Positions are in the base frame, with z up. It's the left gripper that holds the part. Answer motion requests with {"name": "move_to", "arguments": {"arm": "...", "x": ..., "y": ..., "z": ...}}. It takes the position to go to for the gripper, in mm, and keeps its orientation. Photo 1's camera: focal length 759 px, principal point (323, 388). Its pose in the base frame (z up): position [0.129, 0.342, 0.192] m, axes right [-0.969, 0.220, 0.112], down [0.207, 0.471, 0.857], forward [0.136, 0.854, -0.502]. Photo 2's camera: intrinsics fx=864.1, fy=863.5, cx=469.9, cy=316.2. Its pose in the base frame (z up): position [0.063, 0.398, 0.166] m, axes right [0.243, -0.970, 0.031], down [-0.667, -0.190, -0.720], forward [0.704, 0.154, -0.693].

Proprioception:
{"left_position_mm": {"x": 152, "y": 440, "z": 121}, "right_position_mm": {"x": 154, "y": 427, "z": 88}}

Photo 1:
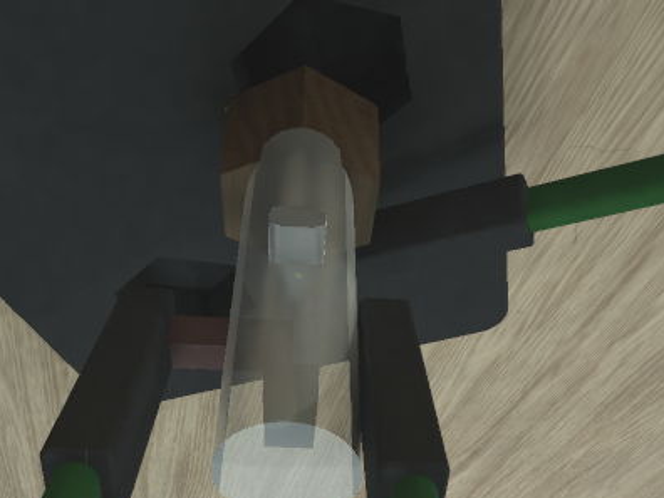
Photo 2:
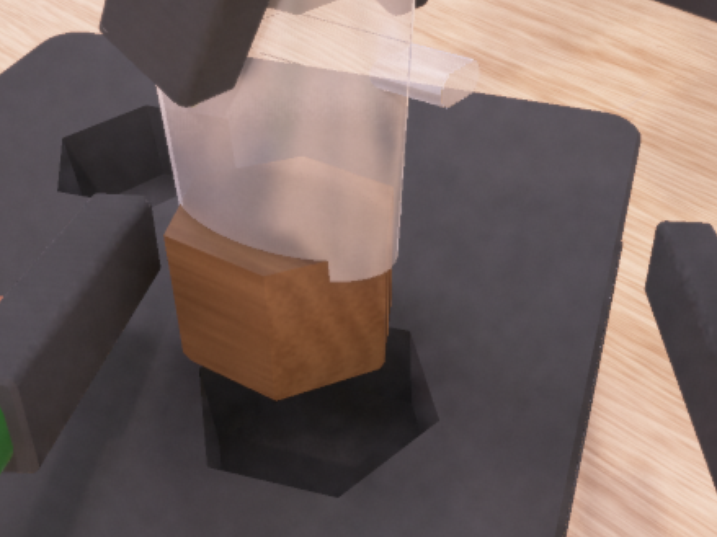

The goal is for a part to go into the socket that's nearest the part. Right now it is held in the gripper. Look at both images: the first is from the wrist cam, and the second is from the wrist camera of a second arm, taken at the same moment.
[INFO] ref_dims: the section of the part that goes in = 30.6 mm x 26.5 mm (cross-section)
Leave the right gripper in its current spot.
{"name": "move_to", "arguments": {"arm": "right", "x": 154, "y": 427, "z": 88}}
